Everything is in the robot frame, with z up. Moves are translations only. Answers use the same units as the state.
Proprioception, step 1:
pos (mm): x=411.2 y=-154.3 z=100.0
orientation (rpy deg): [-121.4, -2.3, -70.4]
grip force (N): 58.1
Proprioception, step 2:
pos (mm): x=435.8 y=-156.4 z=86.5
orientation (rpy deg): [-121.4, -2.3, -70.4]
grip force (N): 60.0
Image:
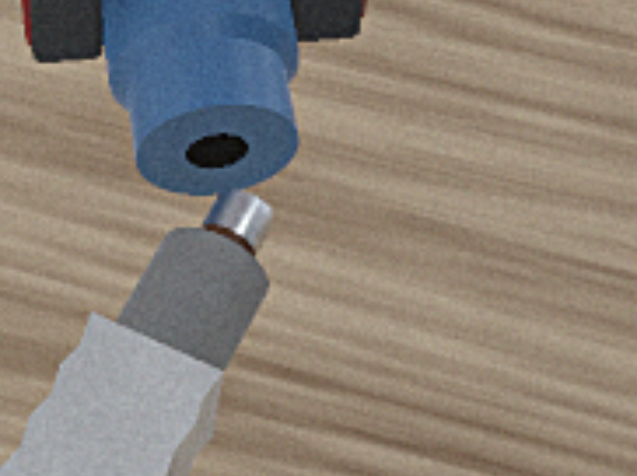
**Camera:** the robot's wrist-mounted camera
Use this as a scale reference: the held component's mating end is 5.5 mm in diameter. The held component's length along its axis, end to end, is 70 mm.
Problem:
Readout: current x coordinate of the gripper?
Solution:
435.8
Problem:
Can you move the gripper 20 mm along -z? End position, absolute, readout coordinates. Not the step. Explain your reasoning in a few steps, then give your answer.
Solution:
Now at x=435.8 y=-156.4 z=86.5
Move by x=0.0 y=0.0 z=-20.0
x: 435.8 + 0.0 = 435.8
y: -156.4 + 0.0 = -156.4
z: 86.5 - 20.0 = 66.5
=> x=435.8 y=-156.4 z=66.5
